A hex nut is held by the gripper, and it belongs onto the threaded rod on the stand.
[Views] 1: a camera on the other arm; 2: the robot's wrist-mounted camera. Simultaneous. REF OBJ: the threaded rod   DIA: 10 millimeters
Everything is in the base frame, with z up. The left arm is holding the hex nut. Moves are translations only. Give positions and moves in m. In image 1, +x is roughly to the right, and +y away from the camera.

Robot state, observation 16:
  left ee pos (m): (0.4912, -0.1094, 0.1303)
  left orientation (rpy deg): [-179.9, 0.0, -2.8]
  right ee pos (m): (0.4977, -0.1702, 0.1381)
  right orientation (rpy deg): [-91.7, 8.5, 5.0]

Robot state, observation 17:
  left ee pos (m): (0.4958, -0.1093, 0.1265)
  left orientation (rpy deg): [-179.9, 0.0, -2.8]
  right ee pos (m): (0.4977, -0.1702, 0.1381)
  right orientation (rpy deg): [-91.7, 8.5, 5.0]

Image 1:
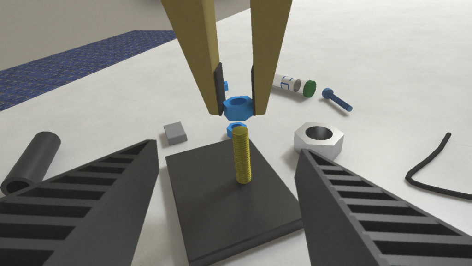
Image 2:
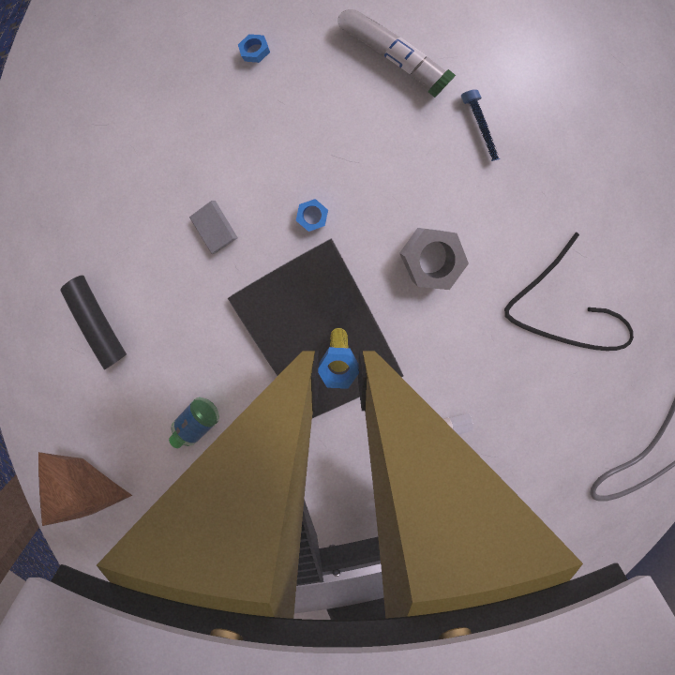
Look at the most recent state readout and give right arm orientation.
[-91.7, 8.5, 5.0]

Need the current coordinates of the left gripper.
(0.4958, -0.1093, 0.1265)
